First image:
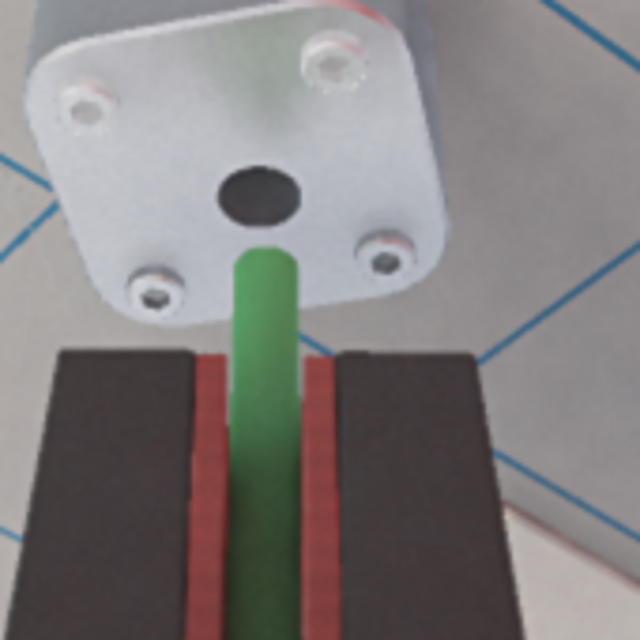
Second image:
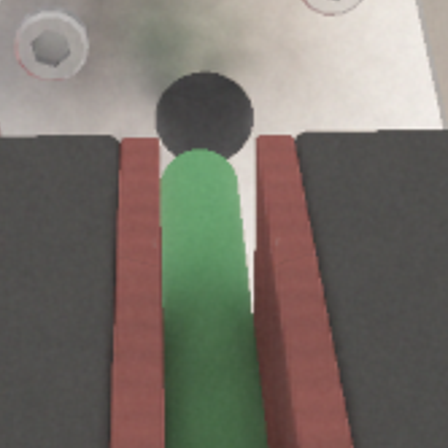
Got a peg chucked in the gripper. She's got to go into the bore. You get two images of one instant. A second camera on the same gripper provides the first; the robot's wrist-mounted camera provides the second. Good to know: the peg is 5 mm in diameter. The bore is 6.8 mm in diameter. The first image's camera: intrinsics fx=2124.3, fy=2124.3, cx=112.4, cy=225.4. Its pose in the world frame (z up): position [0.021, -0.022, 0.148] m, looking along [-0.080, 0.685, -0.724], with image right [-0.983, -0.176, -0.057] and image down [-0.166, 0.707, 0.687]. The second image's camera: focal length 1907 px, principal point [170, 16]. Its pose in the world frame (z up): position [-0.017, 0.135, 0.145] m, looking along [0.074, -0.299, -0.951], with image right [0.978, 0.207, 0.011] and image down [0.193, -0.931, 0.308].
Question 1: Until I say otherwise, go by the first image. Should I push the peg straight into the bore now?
Not yet. Shift the peg 1.0 mm to the far side. Then slide it straight in.
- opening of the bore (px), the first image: [259, 197]
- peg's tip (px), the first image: [266, 269]
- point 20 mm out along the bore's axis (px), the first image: [257, 384]
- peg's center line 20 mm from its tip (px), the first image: [264, 470]
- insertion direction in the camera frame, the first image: [0.06, -0.69, 0.72]
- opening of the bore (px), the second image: [204, 118]
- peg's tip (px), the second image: [199, 185]
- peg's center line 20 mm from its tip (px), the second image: [208, 335]
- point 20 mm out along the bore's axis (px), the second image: [213, 242]
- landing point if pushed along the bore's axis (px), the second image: [195, 132]
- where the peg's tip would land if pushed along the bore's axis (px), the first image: [266, 188]
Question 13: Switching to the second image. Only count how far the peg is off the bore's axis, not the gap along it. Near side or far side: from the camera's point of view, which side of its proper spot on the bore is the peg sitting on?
Far side
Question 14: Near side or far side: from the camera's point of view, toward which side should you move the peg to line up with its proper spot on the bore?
Near side
